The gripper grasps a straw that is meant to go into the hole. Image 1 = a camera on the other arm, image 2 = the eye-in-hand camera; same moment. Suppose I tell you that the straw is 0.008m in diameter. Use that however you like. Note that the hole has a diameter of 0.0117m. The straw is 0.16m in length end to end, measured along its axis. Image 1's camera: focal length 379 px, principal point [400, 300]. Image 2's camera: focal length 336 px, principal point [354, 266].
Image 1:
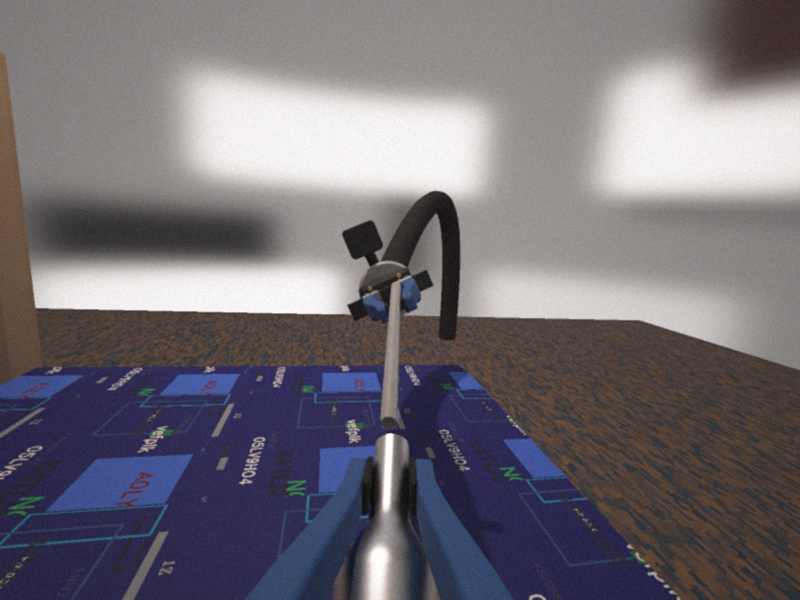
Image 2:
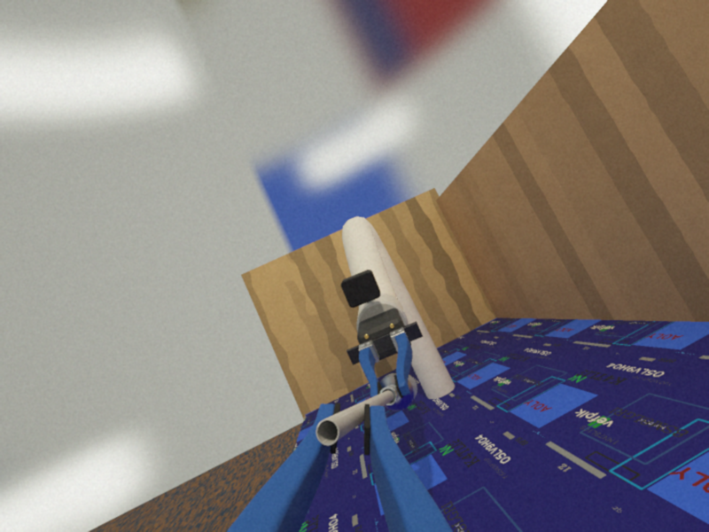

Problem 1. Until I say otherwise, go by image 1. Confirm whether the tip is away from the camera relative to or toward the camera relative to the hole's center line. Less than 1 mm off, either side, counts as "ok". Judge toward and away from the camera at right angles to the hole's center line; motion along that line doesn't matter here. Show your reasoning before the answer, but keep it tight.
Tip at [388, 423], hole at [392, 445]
Gap along the axis ≈ 13.2 mm
Pushed straight in, it lands at [387, 445]
Its miss has a component of 0.6 px toward the camera
Scale that way ≈ 1.72 px/mm
Offset = 0.6 / 1.72 = 0.3 mm
Answer: ok
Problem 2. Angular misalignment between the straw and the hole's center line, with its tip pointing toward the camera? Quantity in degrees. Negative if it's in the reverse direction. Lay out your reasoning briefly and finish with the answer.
Tip at [388, 423]
50 mm back along its center line: [391, 361]
If it were straight, that would be at [391, 361]
The difference has a component of 0.0 px toward the camera
At about 1.44 px/mm, that's 0.0 / 1.44 = 0.0 mm
Its tail end leans asin(0.0 / 50) = 0° that way
Answer: 0
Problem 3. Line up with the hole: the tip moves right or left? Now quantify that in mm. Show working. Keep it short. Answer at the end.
Tip at [388, 423], hole at [392, 445]
Gap along the axis ≈ 13.2 mm
Pushed straight in, it lands at [387, 445]
Its miss has a component of 4.7 px left
Scale that way ≈ 2.32 px/mm
Offset = 4.7 / 2.32 = 2.0 mm
Answer: right, 2.0 mm
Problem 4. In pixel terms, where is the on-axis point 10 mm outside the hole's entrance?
[392, 428]
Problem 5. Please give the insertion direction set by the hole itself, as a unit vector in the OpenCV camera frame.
[-0.01, 0.43, -0.90]
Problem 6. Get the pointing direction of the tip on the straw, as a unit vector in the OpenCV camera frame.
[-0.01, 0.43, -0.90]
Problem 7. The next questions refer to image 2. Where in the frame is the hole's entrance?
[388, 396]
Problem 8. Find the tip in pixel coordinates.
[388, 396]
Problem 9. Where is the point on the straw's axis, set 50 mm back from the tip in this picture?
[378, 401]
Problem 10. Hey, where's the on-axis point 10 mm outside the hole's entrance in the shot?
[386, 397]
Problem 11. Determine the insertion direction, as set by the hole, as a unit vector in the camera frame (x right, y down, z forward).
[0.22, 0.29, 0.93]
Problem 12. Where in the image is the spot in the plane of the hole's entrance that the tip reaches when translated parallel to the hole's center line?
[390, 394]
